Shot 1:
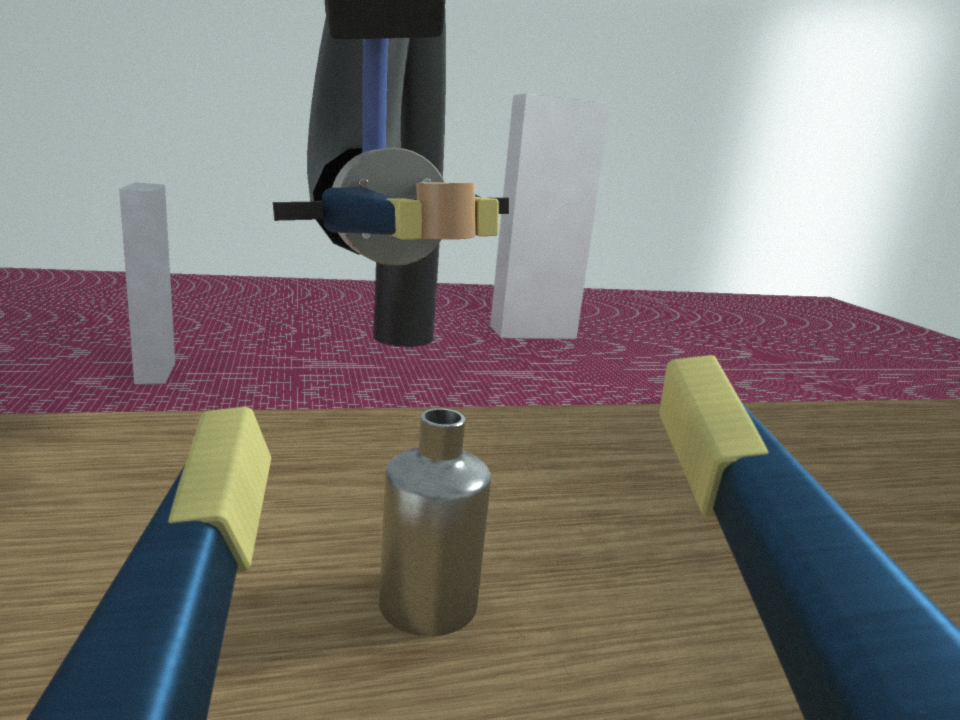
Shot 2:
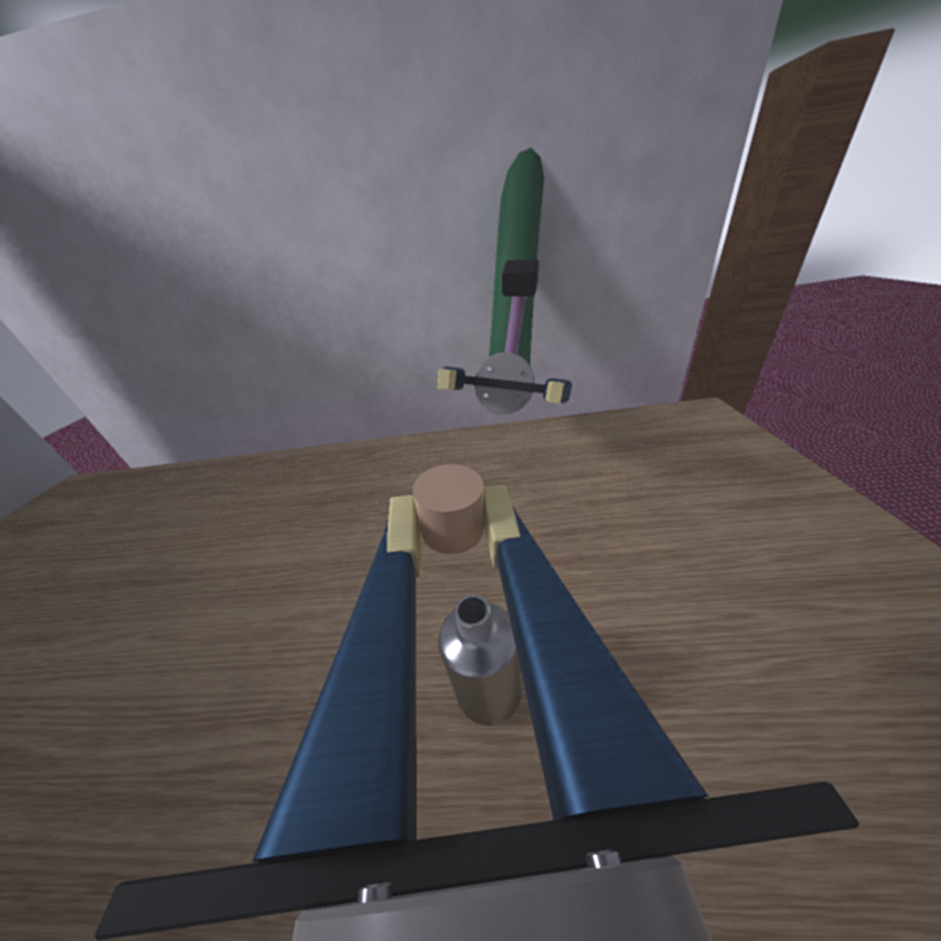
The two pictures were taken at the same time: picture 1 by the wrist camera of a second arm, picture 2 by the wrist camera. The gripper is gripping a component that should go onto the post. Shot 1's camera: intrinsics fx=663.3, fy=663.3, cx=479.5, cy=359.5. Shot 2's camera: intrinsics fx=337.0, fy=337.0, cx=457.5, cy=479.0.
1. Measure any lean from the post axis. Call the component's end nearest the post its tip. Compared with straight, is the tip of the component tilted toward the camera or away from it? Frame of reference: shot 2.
The tip is tilted 5° away from the camera.

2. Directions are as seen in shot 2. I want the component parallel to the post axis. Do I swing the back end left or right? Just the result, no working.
left

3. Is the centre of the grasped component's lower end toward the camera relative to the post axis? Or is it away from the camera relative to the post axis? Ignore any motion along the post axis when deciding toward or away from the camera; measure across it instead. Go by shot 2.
toward

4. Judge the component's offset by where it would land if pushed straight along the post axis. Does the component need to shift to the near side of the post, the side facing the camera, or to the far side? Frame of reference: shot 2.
far

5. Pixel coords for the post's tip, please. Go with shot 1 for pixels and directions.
[443, 416]

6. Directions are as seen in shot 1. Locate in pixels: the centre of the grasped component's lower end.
[446, 236]

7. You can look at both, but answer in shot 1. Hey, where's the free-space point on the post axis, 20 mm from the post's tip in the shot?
[446, 373]

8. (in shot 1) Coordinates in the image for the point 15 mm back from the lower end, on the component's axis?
[446, 200]

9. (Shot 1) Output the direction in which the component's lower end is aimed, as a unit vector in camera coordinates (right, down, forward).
[0.01, 0.96, 0.27]

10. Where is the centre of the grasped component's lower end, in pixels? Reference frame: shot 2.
[452, 529]

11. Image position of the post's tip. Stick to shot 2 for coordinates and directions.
[472, 610]

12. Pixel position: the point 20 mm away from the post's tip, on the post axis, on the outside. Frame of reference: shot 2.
[467, 587]

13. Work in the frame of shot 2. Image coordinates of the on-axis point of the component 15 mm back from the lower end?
[449, 500]

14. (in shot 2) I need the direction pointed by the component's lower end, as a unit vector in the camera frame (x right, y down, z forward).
[0.06, 0.76, 0.65]

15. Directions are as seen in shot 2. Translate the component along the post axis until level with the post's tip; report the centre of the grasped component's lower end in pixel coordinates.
[475, 633]

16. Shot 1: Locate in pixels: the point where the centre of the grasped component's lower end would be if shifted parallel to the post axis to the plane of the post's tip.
[434, 404]

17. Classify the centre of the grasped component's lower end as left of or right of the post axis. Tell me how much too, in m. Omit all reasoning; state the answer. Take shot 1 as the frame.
0.004 m left
